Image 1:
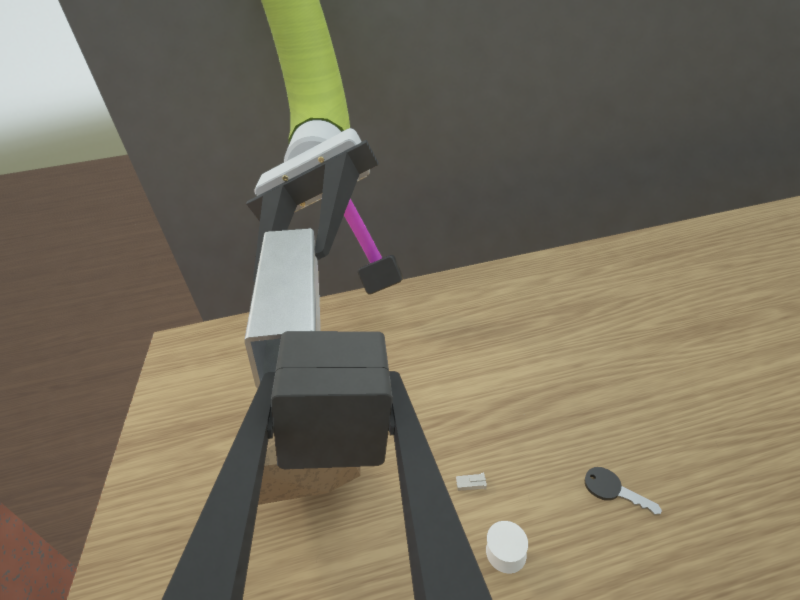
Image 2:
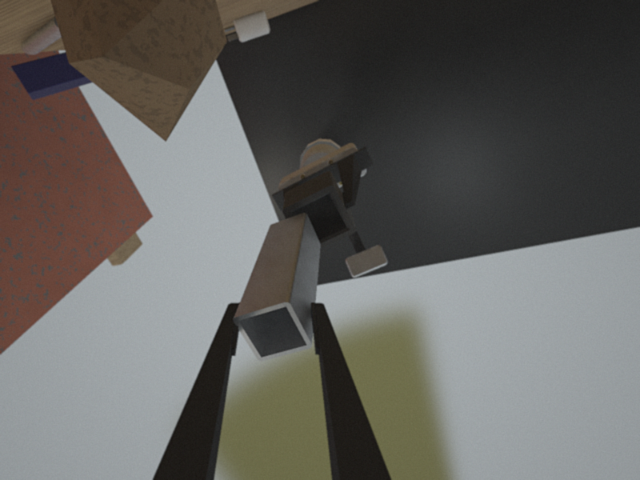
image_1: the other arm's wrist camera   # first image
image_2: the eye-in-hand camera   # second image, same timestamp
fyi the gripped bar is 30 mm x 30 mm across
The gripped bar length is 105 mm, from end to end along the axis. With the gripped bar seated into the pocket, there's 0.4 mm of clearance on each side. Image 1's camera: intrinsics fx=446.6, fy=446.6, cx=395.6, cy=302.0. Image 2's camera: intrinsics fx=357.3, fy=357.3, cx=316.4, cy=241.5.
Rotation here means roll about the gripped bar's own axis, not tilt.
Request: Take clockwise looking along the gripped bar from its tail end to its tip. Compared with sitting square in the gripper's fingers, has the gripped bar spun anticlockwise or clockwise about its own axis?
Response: Anticlockwise

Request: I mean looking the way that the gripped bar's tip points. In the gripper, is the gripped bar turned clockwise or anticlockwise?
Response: Anticlockwise

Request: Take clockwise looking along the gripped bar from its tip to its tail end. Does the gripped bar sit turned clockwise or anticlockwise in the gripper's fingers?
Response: Clockwise

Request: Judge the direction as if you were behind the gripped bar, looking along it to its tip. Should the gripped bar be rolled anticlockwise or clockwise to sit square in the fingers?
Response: Clockwise
